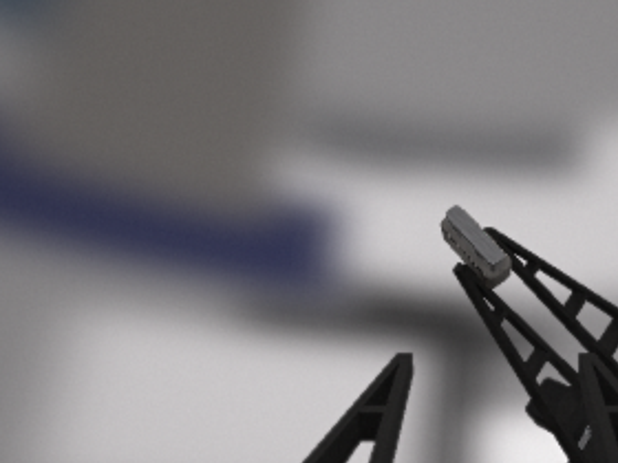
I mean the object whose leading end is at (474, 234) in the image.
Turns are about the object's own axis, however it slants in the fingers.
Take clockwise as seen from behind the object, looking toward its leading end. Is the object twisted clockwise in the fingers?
No
